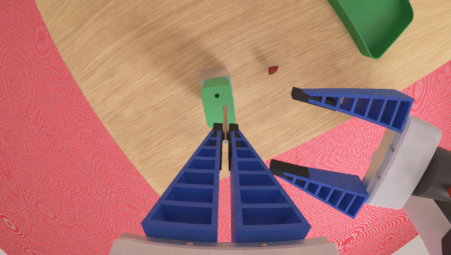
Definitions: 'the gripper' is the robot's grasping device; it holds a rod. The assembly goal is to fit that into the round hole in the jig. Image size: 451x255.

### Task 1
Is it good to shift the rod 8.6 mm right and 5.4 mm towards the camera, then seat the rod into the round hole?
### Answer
No. That move goes the wrong way. Swing the rod's back end 2 degrees right and 16 degrees towards the camera, pivoting on its tip. Move the rod 8.6 mm left and 5.4 mm towards the camera. Then push it straight in.
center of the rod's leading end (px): (225, 107)
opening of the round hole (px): (217, 95)
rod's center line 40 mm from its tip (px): (225, 134)
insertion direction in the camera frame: [-0.03, -0.46, 0.89]
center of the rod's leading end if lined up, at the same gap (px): (216, 102)
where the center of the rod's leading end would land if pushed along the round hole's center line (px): (224, 99)
